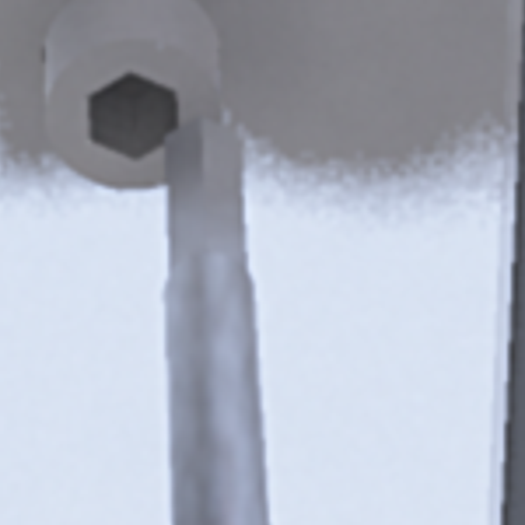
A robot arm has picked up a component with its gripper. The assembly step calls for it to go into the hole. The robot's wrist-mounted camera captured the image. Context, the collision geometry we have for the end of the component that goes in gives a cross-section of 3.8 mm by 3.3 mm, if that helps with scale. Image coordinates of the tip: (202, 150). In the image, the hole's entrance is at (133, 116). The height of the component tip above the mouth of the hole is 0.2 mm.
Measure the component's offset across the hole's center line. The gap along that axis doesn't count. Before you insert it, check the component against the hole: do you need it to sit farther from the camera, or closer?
Closer
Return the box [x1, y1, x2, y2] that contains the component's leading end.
[163, 114, 241, 185]
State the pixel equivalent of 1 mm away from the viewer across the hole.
20.0
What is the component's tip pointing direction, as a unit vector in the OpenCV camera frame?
[-0.01, -0.76, 0.64]
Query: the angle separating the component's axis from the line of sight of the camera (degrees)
34°
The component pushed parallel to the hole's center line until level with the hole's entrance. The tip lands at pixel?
(202, 148)
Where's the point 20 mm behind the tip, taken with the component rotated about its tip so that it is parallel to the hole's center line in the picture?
(216, 447)
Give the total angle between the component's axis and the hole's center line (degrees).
0°
